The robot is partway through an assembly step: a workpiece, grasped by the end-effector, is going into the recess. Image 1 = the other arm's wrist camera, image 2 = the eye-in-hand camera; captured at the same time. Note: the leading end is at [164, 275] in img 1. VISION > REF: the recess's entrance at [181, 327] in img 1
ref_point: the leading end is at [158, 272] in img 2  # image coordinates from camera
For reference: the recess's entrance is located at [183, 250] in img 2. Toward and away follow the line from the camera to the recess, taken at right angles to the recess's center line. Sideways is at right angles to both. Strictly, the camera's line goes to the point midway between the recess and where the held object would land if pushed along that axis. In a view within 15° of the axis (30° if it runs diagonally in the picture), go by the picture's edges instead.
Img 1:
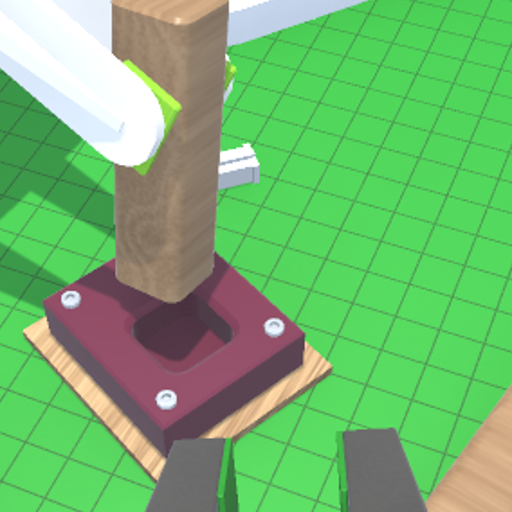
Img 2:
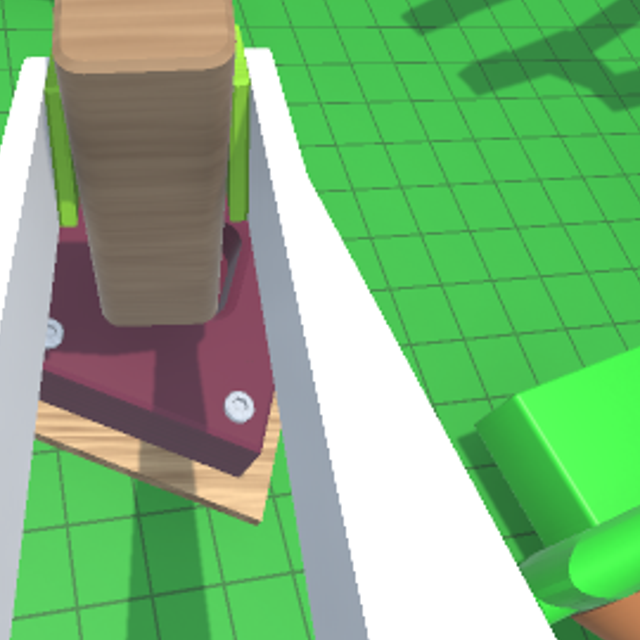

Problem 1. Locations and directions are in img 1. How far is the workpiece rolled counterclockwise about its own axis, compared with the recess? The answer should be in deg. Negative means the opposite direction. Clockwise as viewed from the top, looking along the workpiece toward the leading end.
18
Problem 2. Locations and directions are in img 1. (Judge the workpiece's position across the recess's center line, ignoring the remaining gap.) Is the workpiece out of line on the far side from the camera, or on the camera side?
On the far side from the camera, 10.8 mm.
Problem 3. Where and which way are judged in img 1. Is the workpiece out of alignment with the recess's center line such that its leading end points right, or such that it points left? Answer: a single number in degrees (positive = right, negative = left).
-6
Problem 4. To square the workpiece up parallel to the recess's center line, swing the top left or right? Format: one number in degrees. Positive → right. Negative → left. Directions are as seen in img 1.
-6
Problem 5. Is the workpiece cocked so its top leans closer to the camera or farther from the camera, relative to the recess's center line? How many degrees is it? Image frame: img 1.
13 degrees farther
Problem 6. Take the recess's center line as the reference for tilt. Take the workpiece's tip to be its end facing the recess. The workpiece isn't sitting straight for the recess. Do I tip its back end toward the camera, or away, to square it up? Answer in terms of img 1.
Toward
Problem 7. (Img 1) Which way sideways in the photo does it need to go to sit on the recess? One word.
right
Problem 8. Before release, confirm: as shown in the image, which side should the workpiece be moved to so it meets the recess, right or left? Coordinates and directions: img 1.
Right
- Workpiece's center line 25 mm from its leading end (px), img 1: [166, 188]
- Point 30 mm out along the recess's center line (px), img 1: [174, 245]
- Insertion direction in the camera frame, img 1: [0.03, 0.56, 0.83]
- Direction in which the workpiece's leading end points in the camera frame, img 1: [-0.05, 0.73, 0.68]
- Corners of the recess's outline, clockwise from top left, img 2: [147, 187], [248, 225], [223, 318], [114, 276]
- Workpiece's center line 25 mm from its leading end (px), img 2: [154, 201]
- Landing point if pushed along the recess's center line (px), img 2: [149, 292]
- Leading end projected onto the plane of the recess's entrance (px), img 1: [166, 294]
